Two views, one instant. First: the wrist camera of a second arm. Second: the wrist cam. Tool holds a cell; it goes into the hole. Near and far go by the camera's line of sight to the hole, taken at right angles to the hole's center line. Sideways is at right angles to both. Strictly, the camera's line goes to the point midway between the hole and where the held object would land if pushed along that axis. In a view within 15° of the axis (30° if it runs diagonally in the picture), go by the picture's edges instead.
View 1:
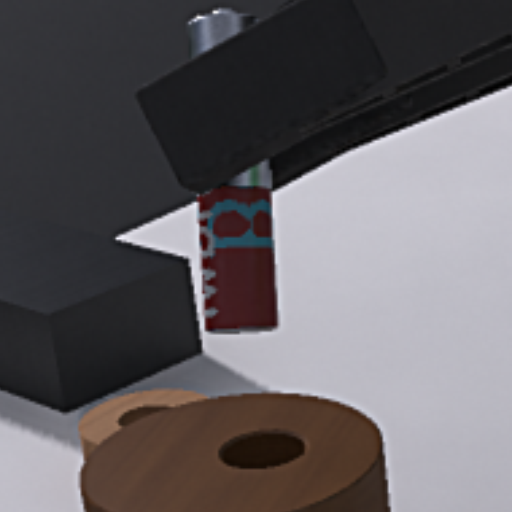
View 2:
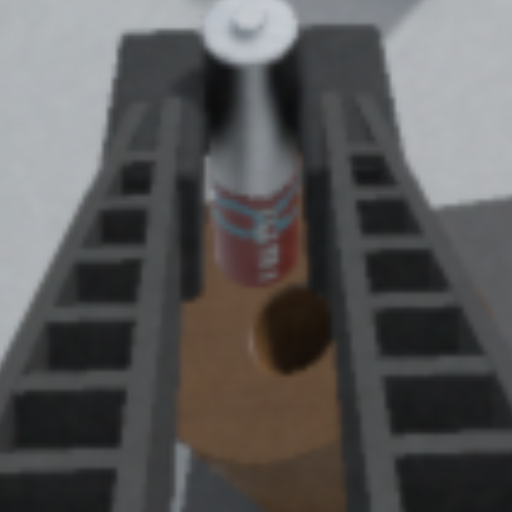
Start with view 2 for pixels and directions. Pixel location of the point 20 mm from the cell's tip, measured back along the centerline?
(253, 158)
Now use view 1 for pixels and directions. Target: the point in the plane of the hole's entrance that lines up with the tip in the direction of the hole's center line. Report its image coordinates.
(257, 439)
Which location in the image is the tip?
(242, 331)
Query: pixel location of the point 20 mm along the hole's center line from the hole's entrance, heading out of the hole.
(245, 319)
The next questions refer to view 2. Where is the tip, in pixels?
(256, 252)
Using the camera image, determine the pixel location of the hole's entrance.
(292, 328)
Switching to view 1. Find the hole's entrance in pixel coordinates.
(263, 448)
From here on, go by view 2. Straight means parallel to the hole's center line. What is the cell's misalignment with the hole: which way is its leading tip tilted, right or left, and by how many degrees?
Left, 20.8 degrees
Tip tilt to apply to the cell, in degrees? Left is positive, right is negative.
-20.8°
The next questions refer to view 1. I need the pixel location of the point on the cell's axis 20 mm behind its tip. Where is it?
(234, 190)
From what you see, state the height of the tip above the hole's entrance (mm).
17.1
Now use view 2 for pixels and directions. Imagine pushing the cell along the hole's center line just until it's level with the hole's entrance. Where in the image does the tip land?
(312, 311)
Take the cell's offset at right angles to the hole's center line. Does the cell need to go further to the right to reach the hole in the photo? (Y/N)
N
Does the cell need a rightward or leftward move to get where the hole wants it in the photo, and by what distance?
Leftward, 3.3 mm
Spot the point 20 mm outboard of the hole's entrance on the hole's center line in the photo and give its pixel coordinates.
(224, 258)
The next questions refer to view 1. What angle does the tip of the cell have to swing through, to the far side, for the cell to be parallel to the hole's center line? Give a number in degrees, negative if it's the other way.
24.6
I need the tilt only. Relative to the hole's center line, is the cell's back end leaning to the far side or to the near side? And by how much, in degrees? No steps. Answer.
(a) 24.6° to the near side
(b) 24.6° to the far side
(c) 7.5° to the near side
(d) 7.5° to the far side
b
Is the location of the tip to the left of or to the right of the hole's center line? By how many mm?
0.7 mm left
